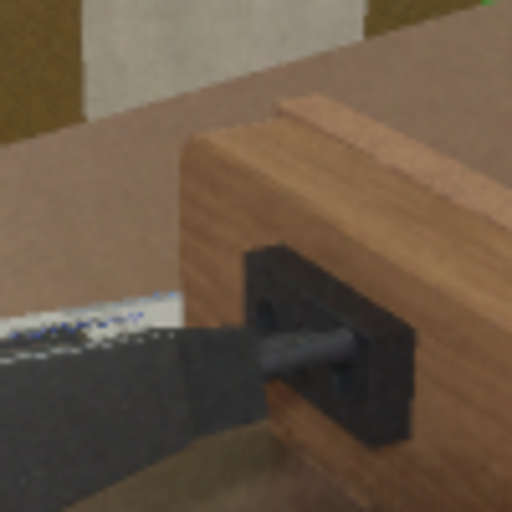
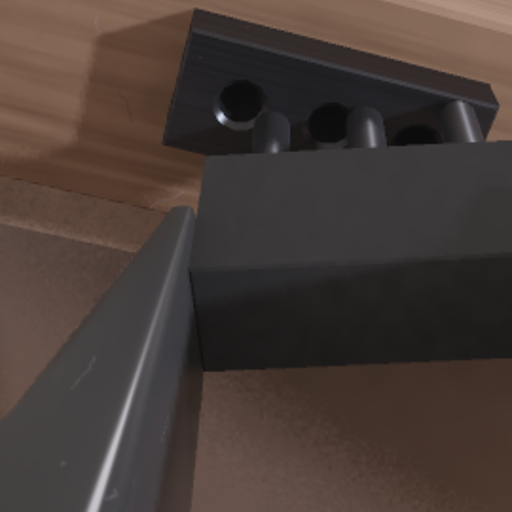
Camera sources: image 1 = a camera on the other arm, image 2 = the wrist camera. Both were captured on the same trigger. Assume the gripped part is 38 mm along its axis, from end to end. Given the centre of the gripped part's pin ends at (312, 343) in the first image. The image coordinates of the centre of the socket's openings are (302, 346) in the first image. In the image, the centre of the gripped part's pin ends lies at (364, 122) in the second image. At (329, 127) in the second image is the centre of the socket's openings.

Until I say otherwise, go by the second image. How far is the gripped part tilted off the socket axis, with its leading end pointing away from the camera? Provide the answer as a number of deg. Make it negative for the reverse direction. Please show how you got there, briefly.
Leading end at (364, 122)
30 mm back along its center line: (381, 265)
If it were straight, that would be at (388, 254)
The difference has a component of 10.4 px away from the camera
At about 8.1 px/mm, that's 10.4 / 8.1 = 1.3 mm
Its back end leans asin(1.3 / 30) = 2° that way, so its leading end points towards the camera
So: -2

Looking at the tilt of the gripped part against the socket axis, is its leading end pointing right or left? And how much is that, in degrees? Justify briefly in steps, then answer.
Leading end at (364, 122)
30 mm back along its center line: (381, 265)
If it were straight, that would be at (388, 254)
The difference has a component of 8.4 px left
At about 9.8 px/mm, that's 8.4 / 9.8 = 0.9 mm
Its back end leans asin(0.9 / 30) = 2° that way, so its leading end points right
So: Right, 2°

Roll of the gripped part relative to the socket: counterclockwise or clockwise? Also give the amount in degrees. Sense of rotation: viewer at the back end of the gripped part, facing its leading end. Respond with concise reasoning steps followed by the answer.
Across its leading end, its midline runs from (255, 128) to (474, 116)
Matched to the socket, that would run from (258, 95) to (466, 148)
So it's rolled about 19° counterclockwise
So: Counterclockwise, 19°
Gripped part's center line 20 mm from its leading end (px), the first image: (192, 375)
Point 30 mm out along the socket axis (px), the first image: (123, 385)
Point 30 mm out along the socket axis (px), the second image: (344, 259)
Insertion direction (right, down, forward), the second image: [-0.02, -0.44, 0.90]
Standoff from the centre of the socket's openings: 0.6 mm
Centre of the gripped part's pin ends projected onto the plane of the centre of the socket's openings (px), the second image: (363, 120)
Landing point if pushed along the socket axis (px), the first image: (315, 342)

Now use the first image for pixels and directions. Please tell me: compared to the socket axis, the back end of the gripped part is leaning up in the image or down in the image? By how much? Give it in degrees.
Down, 2°

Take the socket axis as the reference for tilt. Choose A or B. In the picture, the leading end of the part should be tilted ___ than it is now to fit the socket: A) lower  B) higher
A
